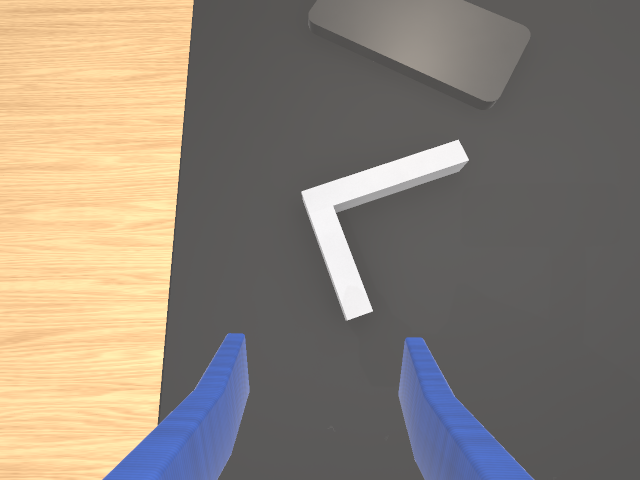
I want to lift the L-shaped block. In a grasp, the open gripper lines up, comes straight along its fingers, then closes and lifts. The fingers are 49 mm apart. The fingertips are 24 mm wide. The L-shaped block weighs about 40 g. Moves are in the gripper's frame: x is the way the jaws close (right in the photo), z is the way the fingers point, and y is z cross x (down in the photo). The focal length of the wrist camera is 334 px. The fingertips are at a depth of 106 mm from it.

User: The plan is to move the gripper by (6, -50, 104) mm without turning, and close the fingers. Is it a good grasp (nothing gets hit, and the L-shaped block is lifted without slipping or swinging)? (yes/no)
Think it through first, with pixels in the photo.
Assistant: Open fingertips: (294, 161) and (383, 162)
Their height above the table: 41 mm
Way in: clear.
Between the pads: nothing. They close 23 mm short of it.
Answer: no
